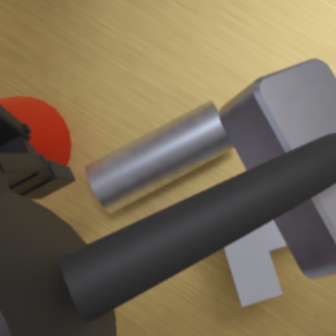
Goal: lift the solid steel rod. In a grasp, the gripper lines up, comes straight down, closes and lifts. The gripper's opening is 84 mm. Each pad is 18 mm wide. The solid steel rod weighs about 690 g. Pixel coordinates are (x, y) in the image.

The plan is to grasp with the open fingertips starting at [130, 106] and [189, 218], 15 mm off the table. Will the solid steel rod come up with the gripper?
Yes.
